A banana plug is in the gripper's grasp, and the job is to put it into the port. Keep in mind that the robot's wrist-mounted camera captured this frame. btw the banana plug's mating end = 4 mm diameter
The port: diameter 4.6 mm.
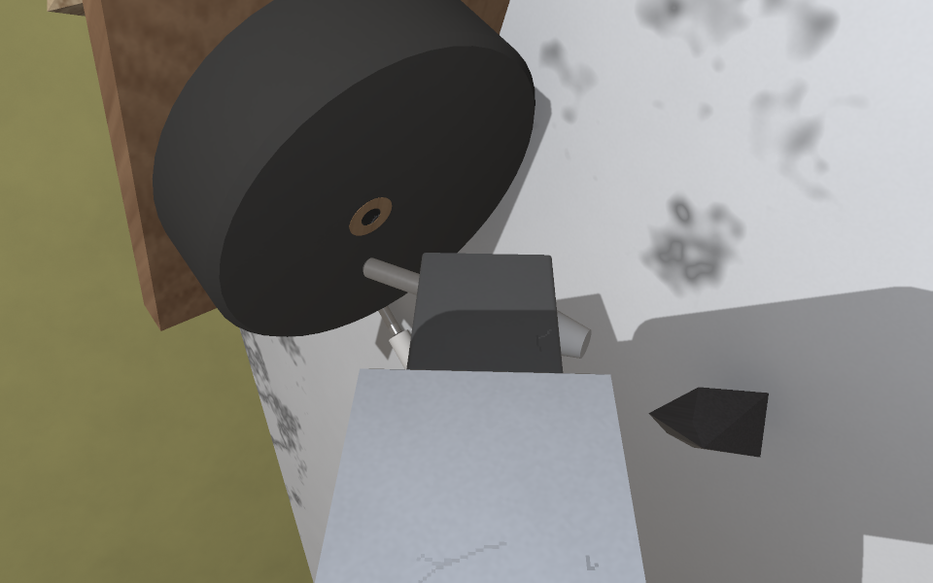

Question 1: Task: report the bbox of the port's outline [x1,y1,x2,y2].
[361, 208, 380, 225]
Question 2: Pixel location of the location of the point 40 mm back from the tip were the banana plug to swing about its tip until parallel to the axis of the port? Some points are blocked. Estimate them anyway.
[495, 424]
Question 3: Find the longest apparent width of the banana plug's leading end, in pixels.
14 px
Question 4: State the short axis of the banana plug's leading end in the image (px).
7 px
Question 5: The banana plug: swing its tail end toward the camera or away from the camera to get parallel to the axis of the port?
Away
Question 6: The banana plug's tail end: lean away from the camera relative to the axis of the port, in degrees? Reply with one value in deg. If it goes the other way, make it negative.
-5
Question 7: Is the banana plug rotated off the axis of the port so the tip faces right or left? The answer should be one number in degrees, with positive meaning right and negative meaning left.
-27
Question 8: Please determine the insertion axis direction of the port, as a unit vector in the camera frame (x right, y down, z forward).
[-0.61, -0.70, 0.36]
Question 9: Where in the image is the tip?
[367, 266]
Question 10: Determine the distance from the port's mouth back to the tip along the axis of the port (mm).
8.1 mm
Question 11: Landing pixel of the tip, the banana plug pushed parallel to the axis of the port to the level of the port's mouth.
[344, 238]
